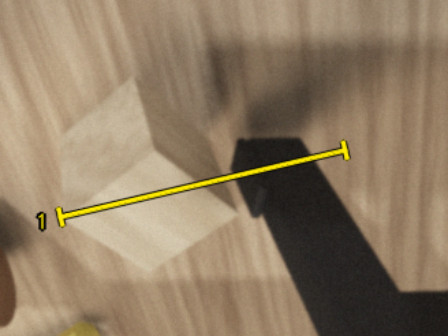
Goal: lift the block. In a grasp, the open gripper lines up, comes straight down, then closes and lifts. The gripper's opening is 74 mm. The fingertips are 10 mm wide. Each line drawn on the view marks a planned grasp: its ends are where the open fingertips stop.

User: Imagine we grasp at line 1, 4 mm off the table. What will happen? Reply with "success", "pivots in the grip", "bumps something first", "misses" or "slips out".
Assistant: slips out
